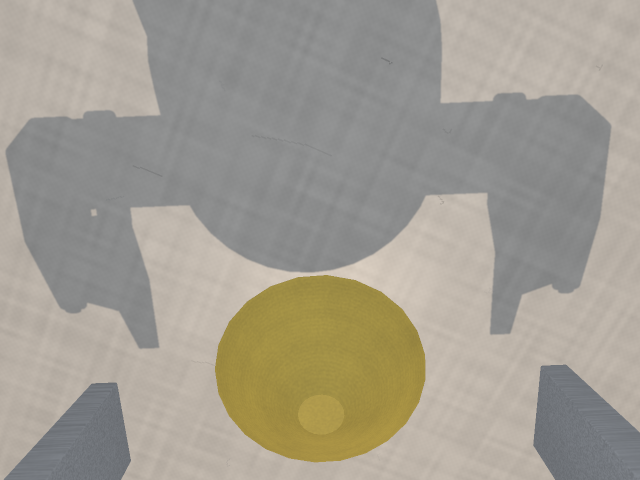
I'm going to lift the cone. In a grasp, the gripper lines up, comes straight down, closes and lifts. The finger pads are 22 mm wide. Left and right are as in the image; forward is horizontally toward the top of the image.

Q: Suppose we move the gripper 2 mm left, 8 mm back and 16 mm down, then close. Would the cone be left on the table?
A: Yes.

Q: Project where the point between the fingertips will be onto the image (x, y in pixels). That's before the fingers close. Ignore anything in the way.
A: [321, 402]

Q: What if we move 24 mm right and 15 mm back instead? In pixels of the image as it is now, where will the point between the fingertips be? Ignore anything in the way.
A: [427, 466]

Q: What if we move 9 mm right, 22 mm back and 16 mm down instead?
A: [361, 448]
